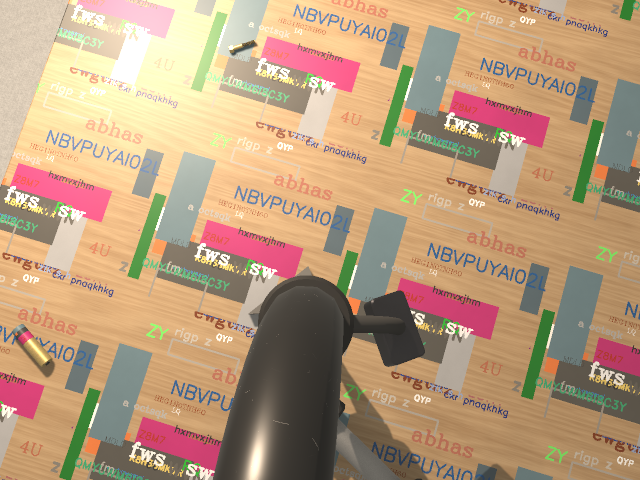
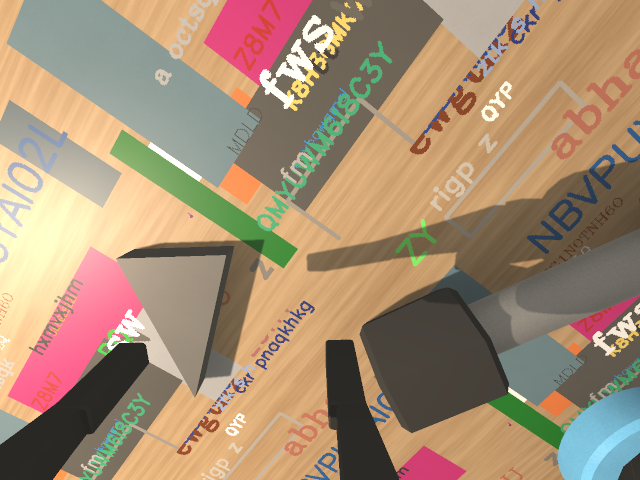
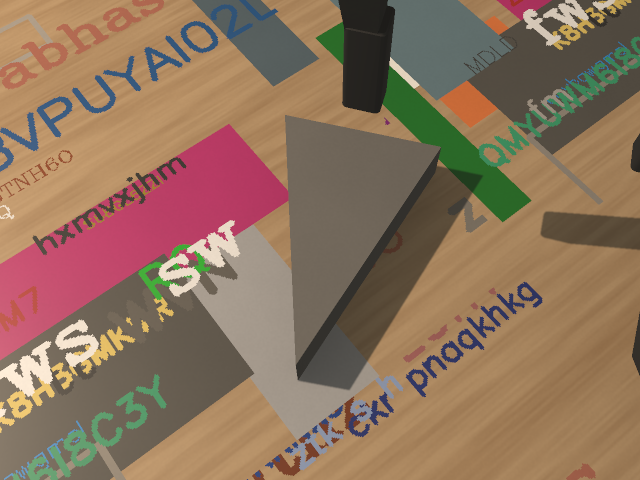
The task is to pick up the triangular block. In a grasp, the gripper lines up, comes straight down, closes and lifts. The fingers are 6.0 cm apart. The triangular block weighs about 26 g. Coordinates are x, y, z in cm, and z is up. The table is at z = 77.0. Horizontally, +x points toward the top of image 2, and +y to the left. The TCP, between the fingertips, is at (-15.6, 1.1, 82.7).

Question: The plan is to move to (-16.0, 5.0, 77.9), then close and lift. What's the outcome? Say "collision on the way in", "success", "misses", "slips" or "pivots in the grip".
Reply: success

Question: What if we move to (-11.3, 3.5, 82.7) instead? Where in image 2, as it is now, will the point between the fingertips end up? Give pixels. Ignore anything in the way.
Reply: (147, 228)

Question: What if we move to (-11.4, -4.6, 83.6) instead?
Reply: (421, 237)

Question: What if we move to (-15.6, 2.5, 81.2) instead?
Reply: (209, 327)

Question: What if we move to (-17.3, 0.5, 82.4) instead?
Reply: (260, 385)
